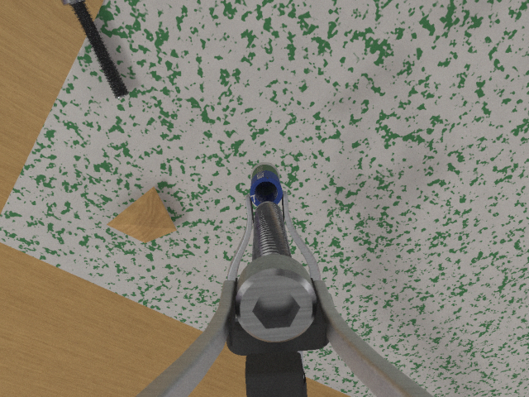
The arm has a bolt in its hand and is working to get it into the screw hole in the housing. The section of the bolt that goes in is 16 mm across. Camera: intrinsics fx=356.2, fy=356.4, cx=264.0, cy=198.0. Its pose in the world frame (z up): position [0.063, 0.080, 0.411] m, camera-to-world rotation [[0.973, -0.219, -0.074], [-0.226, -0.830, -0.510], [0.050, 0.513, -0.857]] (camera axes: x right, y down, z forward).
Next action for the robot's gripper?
It's lined up and straight, so slide it straight in.
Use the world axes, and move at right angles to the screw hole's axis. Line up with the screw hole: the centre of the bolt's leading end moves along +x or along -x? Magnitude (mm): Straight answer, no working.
-x, 0.1 mm
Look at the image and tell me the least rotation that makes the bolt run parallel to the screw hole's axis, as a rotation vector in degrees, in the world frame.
[0, 0, 0]
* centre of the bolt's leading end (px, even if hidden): [268, 214]
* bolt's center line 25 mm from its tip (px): [269, 227]
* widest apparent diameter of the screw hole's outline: 23 px
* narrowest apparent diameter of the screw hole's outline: 22 px
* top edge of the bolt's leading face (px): [268, 201]
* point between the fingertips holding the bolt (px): [273, 286]
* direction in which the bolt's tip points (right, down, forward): [-0.01, -0.23, 0.97]
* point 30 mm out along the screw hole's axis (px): [267, 203]
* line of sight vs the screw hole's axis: 12.8°
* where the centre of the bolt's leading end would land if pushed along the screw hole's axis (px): [266, 192]
